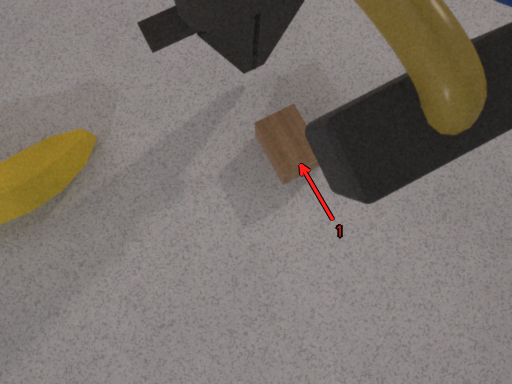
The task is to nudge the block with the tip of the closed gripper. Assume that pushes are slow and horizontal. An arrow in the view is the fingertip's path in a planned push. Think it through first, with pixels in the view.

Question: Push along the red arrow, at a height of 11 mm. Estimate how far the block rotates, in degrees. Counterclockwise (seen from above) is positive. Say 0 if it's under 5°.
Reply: Center of mass: (288, 145)
Path: (332, 219) to (301, 165)
The line of the push goes through the center of mass.
That leaves almost no lever to turn it.
Answer: 0
